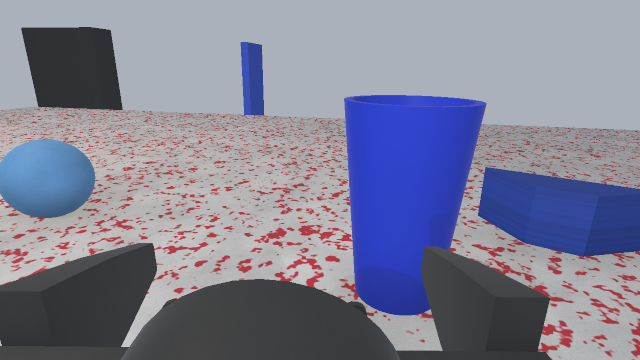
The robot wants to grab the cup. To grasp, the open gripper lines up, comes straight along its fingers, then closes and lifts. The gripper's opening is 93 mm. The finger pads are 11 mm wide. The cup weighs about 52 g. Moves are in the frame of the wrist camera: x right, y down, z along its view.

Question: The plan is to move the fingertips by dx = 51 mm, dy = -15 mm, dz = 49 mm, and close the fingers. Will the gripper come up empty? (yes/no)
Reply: no
